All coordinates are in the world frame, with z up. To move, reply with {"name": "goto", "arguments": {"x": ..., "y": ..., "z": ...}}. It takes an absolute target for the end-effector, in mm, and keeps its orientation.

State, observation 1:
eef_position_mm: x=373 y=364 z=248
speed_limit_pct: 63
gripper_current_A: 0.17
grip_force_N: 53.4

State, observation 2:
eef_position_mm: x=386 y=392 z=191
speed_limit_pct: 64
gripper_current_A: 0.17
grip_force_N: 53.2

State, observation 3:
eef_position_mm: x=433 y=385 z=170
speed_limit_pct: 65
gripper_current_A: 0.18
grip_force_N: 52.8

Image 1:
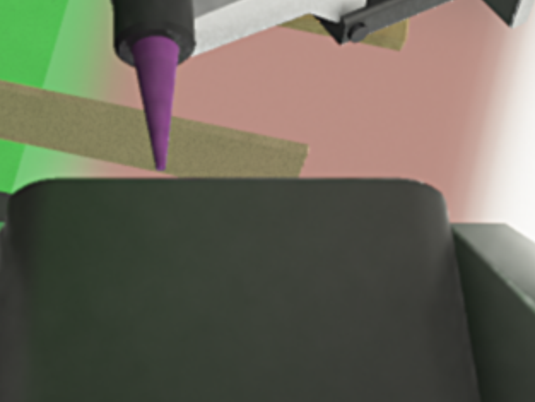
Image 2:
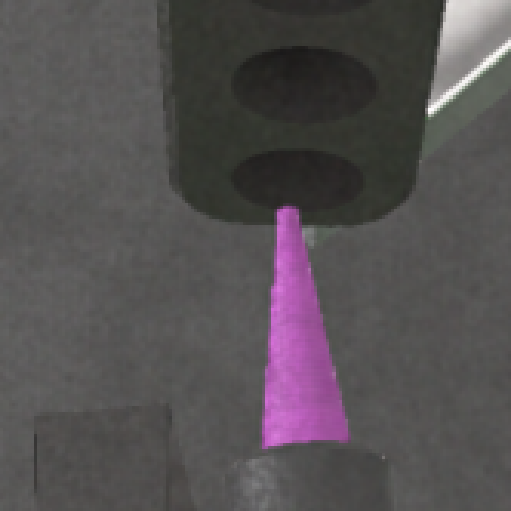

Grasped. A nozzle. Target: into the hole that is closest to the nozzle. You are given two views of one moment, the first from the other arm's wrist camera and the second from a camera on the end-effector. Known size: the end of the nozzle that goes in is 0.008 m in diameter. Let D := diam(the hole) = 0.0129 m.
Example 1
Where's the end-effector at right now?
x=433 y=385 z=170
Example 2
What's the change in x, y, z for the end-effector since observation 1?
x=60 y=21 z=-78
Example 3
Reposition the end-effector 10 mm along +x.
{"name": "goto", "arguments": {"x": 443, "y": 385, "z": 170}}
